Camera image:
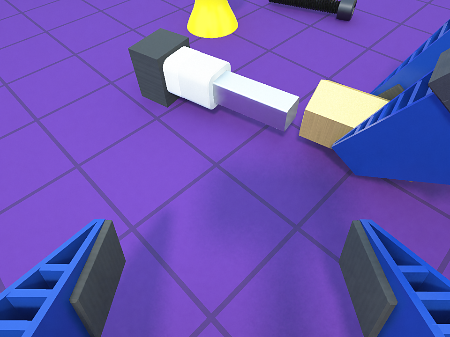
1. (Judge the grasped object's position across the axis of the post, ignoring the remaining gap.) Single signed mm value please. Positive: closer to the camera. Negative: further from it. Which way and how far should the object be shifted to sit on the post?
5.5
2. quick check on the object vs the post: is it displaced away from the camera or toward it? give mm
away from the camera, 5.5 mm
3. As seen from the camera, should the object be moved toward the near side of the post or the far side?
near
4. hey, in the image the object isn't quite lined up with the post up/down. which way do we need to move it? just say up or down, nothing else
down
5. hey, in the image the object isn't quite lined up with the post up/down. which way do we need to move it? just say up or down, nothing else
down
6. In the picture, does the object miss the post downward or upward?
It misses upward in the picture.
